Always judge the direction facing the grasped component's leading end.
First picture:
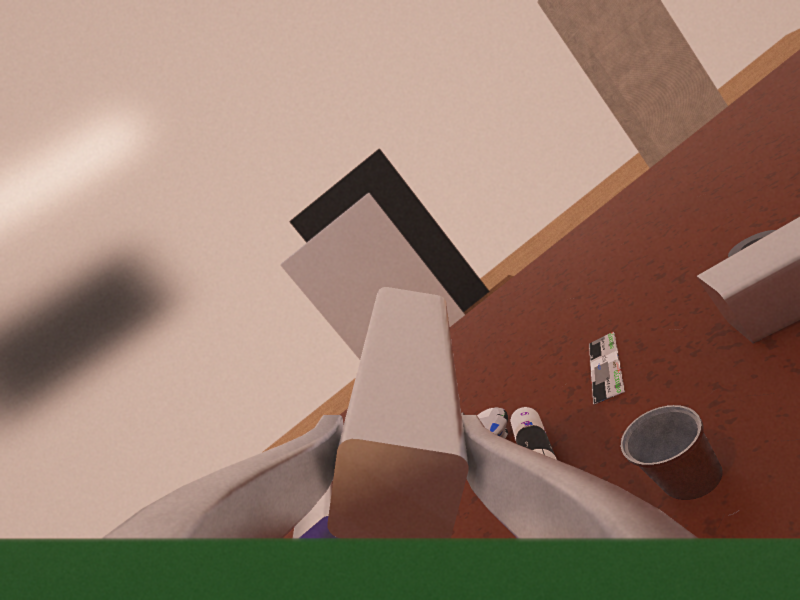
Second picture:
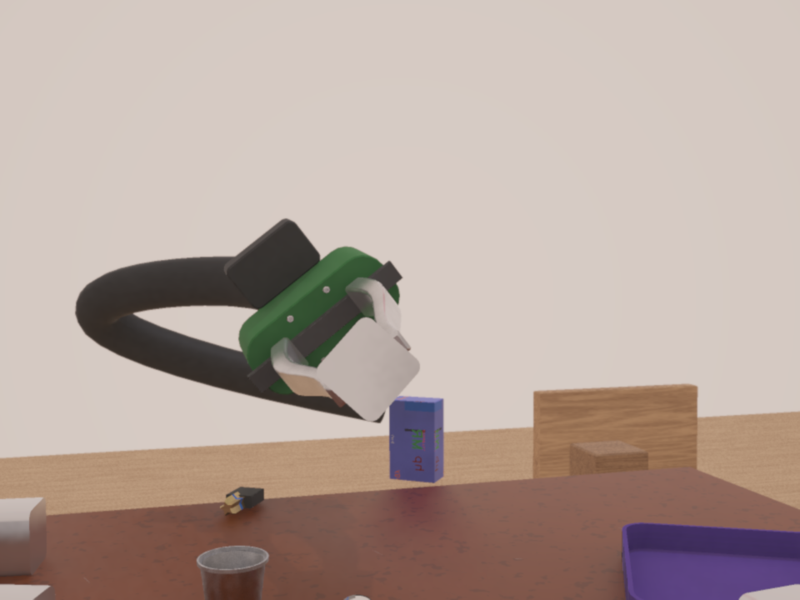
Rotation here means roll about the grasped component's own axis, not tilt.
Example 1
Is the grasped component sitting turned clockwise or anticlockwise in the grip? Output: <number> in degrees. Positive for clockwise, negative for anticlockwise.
-9.0
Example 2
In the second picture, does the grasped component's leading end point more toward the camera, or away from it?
Toward
